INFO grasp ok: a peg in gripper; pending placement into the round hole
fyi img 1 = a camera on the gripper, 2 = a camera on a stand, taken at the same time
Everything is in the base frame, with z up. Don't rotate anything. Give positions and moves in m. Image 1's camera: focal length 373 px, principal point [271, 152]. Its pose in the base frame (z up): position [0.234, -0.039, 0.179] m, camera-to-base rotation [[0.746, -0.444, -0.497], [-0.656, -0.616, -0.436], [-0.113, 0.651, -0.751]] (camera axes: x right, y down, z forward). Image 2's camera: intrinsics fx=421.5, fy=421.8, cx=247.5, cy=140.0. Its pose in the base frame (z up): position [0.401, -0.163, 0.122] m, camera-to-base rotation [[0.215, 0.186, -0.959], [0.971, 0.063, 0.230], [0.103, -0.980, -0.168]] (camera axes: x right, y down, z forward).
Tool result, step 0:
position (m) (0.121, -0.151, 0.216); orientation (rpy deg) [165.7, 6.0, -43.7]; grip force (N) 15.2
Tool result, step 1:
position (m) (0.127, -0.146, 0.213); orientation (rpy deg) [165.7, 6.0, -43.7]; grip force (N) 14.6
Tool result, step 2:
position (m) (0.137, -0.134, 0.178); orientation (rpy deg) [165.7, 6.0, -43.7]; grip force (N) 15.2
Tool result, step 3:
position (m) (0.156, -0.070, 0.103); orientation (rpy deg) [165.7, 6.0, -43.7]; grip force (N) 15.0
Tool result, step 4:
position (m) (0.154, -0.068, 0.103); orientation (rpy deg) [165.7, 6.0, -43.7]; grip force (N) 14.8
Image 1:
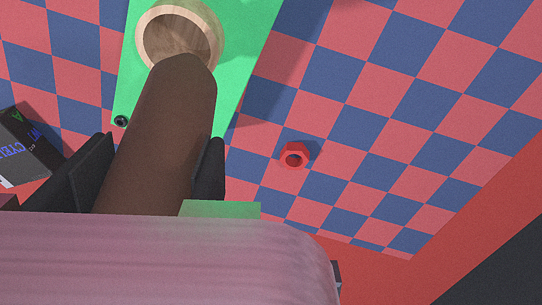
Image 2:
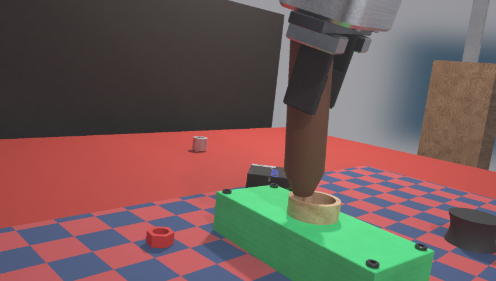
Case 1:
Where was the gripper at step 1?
(0.127, -0.146, 0.213)
